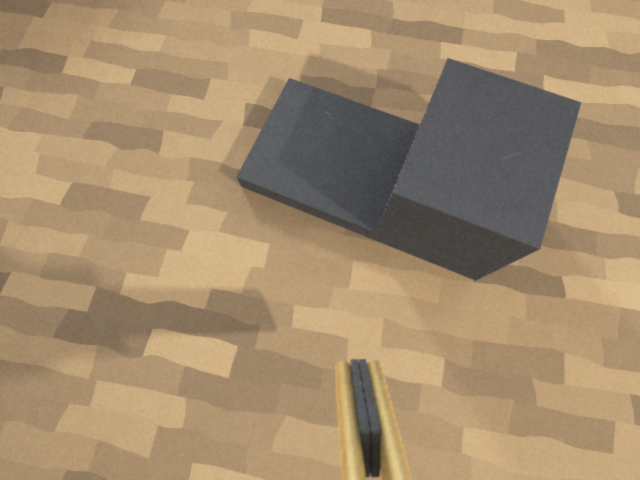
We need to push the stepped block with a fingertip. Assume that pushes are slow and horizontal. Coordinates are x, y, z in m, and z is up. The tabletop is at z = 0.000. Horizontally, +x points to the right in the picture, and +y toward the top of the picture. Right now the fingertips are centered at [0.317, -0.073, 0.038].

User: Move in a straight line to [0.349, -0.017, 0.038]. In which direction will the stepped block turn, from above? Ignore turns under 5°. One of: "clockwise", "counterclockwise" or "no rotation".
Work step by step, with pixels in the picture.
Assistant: The push goes from [358, 377] to [449, 202].
In the picture, it goes mostly up.
The center of mass is at [430, 174]. Projected to the push's height, it's at [442, 152].
The push's line passes right of the center of mass.
Pushing up, right of the center of mass, turns it counterclockwise.
Answer: counterclockwise

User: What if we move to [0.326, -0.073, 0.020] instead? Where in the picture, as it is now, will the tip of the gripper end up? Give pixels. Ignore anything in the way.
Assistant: [380, 374]

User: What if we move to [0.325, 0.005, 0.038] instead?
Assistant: [373, 144]

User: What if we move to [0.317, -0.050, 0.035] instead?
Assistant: [355, 301]

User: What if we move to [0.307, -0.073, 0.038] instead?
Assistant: [325, 377]
